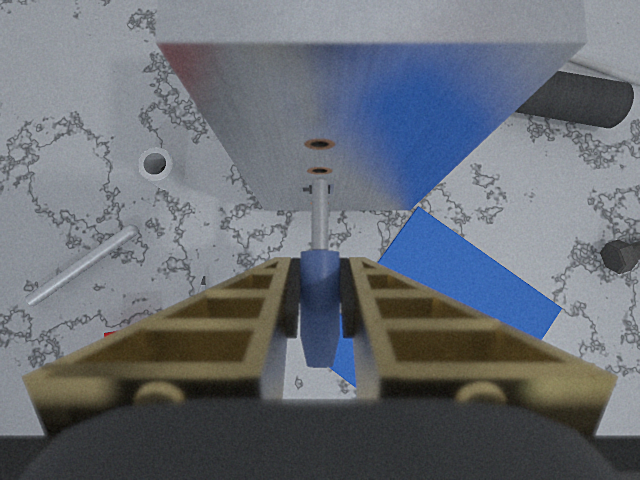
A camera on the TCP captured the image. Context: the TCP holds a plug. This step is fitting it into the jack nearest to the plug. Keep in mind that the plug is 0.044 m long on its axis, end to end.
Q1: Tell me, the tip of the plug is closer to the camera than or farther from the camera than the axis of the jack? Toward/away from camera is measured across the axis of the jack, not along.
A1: farther
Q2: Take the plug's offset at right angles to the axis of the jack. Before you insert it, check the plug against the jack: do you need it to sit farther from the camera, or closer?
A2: Closer
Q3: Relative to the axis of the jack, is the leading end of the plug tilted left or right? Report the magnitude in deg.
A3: 0°
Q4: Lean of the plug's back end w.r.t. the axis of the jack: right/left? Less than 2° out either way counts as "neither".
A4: neither
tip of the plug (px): [319, 179]
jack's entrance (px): [319, 144]
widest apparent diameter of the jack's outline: 19 px
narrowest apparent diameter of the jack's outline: 7 px
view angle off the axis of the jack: 69°
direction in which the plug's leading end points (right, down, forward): [0.00, -0.99, 0.13]
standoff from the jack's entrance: 7.8 mm
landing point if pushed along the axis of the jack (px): [319, 148]
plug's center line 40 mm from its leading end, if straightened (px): [319, 346]
